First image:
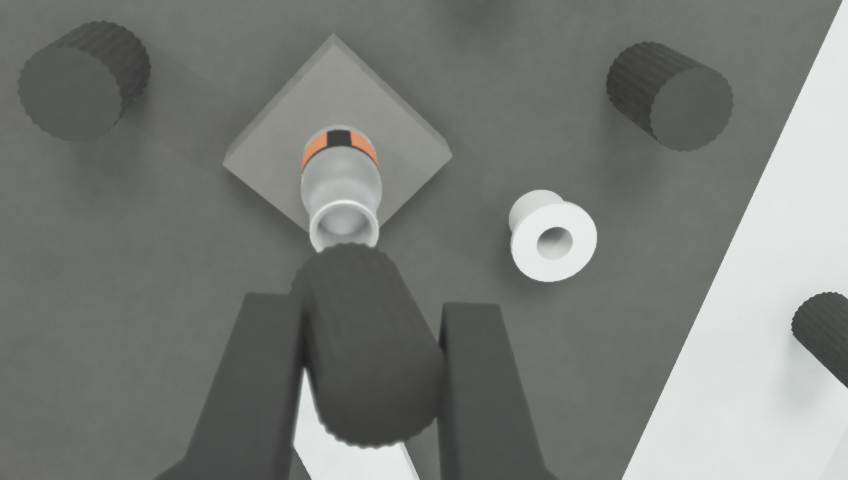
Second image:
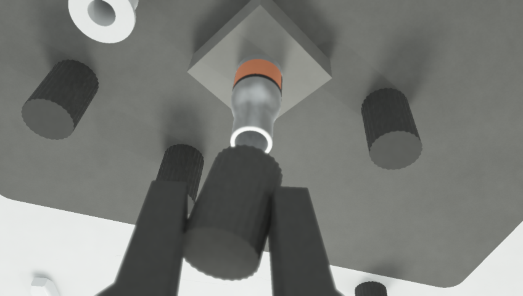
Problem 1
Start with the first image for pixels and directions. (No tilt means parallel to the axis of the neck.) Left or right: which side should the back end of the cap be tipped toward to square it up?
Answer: Left
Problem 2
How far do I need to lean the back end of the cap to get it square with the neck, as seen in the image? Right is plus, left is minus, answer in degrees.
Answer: -9°
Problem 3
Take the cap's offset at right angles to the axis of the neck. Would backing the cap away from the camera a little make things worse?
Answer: Yes
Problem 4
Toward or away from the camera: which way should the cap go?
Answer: Toward the camera
